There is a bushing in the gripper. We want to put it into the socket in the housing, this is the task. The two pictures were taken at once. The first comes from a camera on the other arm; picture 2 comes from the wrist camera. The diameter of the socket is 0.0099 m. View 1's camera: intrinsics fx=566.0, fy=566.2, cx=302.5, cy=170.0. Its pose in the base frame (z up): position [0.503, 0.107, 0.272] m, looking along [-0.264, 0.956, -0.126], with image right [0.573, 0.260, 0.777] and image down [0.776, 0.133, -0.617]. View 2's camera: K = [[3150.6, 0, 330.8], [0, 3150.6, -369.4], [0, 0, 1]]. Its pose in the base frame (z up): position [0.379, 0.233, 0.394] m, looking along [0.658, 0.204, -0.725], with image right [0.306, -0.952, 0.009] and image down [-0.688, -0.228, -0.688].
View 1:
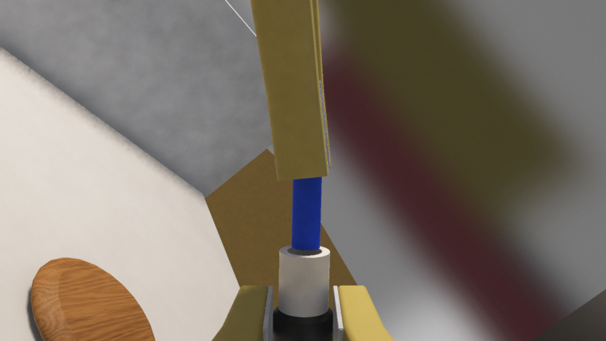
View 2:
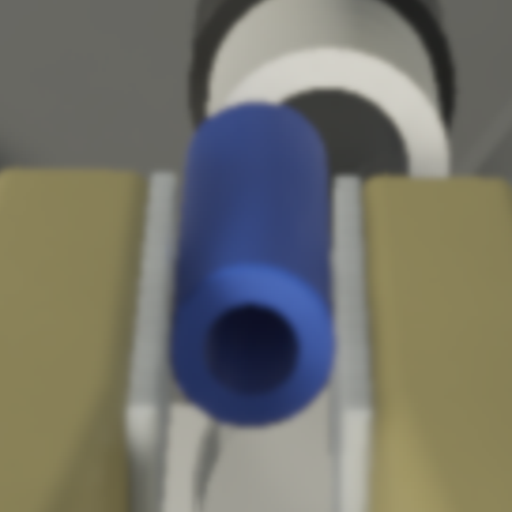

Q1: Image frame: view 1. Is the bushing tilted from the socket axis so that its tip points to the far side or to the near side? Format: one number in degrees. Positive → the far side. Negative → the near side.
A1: 0
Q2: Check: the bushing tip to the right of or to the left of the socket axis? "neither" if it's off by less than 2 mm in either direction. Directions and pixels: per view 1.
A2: neither
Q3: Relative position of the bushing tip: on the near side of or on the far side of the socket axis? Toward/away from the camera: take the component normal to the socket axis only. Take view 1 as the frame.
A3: far side
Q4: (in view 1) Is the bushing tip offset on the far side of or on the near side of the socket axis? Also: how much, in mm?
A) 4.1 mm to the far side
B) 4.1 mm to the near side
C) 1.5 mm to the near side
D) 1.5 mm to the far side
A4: A
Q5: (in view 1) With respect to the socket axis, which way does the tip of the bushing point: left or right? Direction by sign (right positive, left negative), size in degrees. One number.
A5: 0
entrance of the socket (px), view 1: x=304, y=250
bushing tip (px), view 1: x=305, y=246
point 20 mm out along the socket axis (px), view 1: x=306, y=180
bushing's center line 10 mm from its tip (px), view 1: x=306, y=212
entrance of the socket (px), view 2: x=326, y=168
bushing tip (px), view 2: x=256, y=168
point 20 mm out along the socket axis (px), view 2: x=332, y=275
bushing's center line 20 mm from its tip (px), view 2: x=253, y=275
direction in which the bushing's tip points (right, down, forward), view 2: [-0.02, -0.11, 0.99]
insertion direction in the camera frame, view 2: [-0.02, -0.11, 0.99]
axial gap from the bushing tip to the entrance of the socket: 0.2 mm
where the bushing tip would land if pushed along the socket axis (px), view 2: x=256, y=168
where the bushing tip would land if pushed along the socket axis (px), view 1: x=305, y=247
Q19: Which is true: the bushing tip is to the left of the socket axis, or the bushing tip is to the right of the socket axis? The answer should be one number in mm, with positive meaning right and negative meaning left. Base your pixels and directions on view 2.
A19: -4.1
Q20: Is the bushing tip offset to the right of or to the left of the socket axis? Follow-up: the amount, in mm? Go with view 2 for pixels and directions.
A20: left, 4.1 mm
